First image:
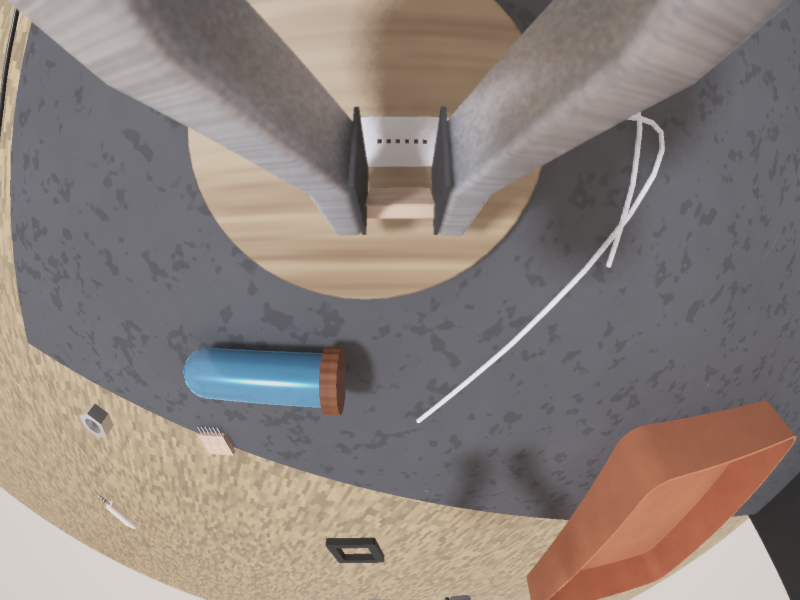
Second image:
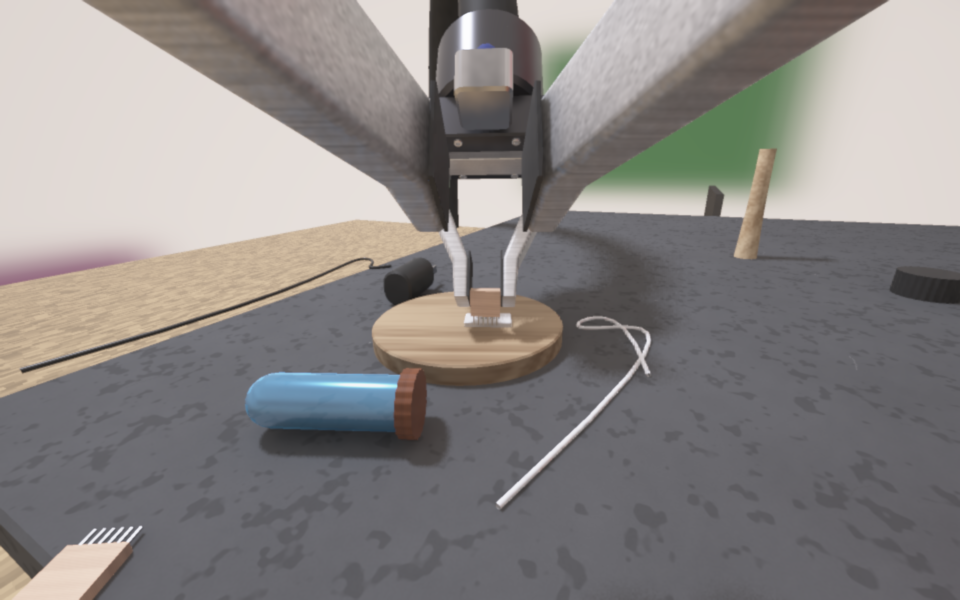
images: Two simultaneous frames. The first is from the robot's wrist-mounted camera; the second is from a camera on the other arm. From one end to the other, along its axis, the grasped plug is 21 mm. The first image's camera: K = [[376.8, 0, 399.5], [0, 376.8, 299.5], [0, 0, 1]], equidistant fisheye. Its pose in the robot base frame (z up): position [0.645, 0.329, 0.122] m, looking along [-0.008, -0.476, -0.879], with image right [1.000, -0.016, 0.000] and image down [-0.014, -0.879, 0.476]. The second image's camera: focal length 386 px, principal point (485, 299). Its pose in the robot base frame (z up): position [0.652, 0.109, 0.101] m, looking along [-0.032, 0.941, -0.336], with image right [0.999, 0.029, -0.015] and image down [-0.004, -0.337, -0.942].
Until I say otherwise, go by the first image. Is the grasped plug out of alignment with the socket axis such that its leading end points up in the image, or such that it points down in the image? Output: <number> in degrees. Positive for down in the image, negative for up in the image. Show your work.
Leading end at (398, 188)
20 mm back along its center line: (400, 209)
If it were straight, that would be at (398, 204)
The difference has a component of 5.2 px down in the image
At about 4.04 px/mm, that's 5.2 / 4.04 = 1.3 mm
Its tail end leans asin(1.3 / 20) = 4° that way, so its leading end points up in the image
Answer: -4
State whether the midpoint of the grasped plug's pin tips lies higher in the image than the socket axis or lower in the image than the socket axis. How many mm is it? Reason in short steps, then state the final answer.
Leading end at (398, 188), socket at (402, 141)
Gap along the axis ≈ 1.2 mm
Pushed straight in, it lands at (398, 187)
Its miss has a component of 45.7 px down in the image
Scale that way ≈ 3.4 px/mm
Offset = 45.7 / 3.4 = 13.4 mm
Answer: 13.4 mm lower
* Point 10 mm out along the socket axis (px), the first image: (402, 144)
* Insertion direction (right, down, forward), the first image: [0.00, -0.48, 0.88]
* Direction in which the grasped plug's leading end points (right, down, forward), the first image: [-0.02, -0.53, 0.85]
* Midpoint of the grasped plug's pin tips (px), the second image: (485, 325)
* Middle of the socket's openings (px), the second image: (488, 317)
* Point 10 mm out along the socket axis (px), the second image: (487, 301)
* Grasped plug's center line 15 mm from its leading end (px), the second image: (485, 300)
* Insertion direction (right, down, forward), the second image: [0.02, 0.94, 0.34]
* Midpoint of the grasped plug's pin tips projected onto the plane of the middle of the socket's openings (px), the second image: (485, 326)
